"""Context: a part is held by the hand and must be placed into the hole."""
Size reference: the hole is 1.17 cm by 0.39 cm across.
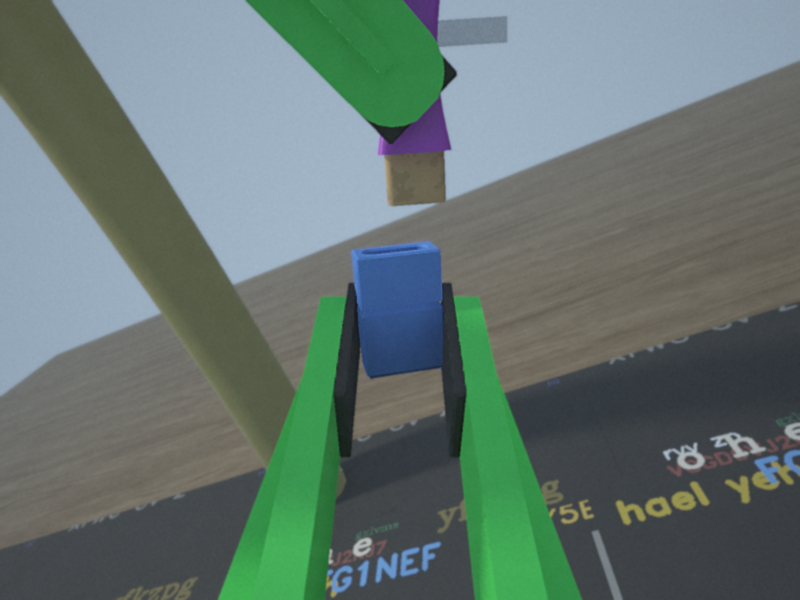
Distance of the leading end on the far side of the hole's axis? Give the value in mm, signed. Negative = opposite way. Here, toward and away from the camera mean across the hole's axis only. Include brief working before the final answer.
Leading end at [417, 203], hole at [395, 249]
Gap along the axis ≈ 8.2 mm
Pushed straight in, it lands at [419, 249]
Its miss has a component of 1.4 px closer to the camera
Scale that way ≈ 1.24 px/mm
Offset = 1.4 / 1.24 = 1.1 mm
Final answer: -1.1
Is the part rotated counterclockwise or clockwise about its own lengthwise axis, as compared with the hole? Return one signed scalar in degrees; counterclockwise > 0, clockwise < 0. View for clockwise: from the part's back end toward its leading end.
-9
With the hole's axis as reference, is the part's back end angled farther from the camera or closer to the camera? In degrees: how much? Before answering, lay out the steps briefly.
If it were straight, the part would be seen about 82° from end-on
It's seen about 82° from end-on
Its back end leans 82 - 82 = 0°
Final answer: 0°
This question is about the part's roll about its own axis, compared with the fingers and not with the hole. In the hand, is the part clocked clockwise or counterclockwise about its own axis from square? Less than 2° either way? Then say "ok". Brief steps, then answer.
Across its leading end, its midline runs from [389, 205] to [444, 201]
Square in the fingers, that would run from [389, 205] to [444, 201]
So it's rolled about 0°
Final answer: ok
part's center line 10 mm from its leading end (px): [413, 145]
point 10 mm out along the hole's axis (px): [391, 194]
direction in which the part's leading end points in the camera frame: [0.07, 0.95, 0.31]
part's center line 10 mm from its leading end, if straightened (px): [413, 145]
